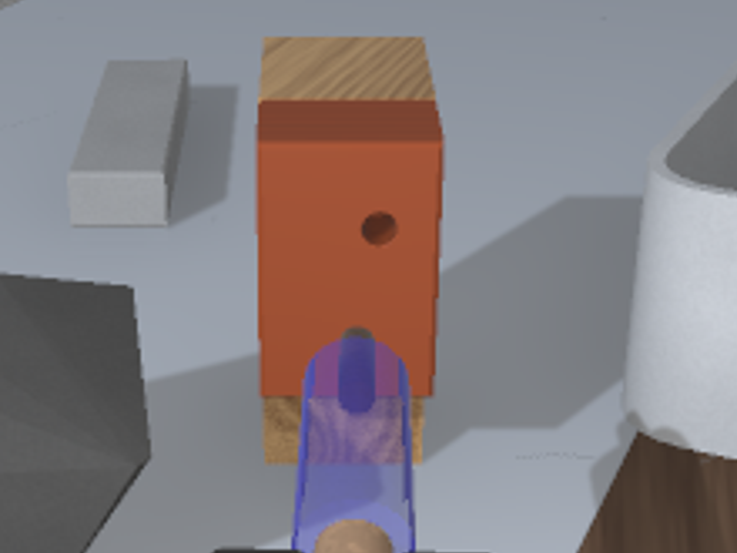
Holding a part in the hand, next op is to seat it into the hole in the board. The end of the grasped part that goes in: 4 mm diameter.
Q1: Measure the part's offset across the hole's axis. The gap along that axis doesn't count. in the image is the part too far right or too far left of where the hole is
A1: too far left
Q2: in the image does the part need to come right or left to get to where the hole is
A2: right
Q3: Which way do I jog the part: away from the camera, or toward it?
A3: toward
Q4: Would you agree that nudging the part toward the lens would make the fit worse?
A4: No
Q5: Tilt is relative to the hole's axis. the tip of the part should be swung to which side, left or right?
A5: left
